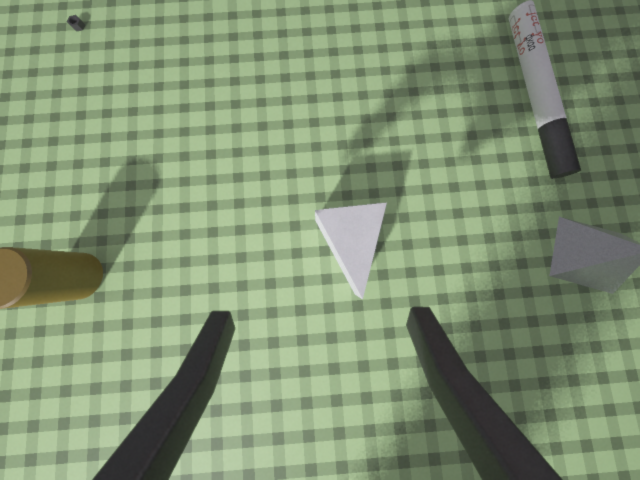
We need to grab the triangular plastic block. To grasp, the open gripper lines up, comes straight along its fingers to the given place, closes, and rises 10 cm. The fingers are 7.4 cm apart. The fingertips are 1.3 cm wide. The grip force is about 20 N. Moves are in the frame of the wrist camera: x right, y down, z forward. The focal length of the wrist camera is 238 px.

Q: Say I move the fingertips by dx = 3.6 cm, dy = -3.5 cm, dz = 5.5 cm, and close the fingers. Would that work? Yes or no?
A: Yes

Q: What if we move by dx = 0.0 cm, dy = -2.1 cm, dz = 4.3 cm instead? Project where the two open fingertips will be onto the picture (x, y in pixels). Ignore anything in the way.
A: [259, 261] and [381, 259]

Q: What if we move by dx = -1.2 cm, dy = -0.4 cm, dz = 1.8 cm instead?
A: [222, 300] and [370, 297]

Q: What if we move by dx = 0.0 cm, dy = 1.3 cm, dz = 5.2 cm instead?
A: [262, 312] and [378, 310]

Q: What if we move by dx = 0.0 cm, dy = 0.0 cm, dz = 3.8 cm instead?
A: [257, 298] and [383, 295]

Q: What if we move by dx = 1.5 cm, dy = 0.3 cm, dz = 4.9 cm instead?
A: [286, 299] and [404, 296]

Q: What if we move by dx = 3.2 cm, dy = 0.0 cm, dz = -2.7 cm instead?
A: [306, 349] and [544, 345]

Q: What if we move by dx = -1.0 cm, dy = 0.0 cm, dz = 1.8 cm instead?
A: [226, 308] and [374, 305]

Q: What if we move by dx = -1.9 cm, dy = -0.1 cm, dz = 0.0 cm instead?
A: [187, 319] and [362, 315]
